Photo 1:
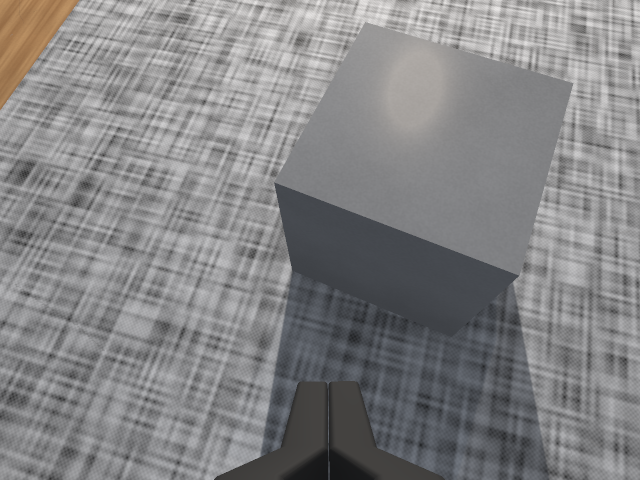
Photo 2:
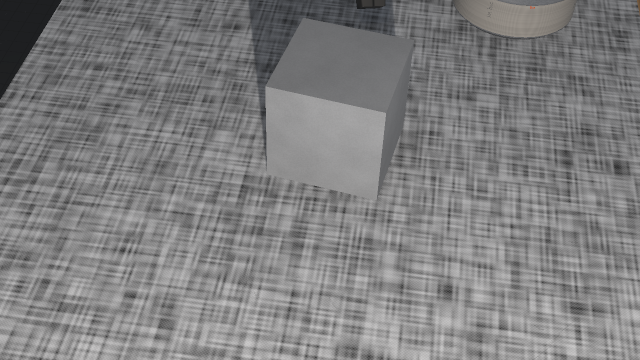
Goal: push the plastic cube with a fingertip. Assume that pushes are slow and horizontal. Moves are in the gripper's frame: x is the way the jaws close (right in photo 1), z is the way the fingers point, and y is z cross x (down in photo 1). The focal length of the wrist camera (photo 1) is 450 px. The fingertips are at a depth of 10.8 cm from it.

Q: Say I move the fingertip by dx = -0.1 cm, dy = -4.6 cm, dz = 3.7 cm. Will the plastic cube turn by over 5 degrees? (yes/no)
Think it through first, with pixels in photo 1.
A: The push goes from (328, 417) to (323, 202).
In photo 1, it goes mostly up.
The center of mass is at (411, 191). Projected to the push's height, it's at (420, 163).
The push's line passes left of the center of mass.
Pushing up, left of the center of mass, turns it clockwise.
Answer: yes
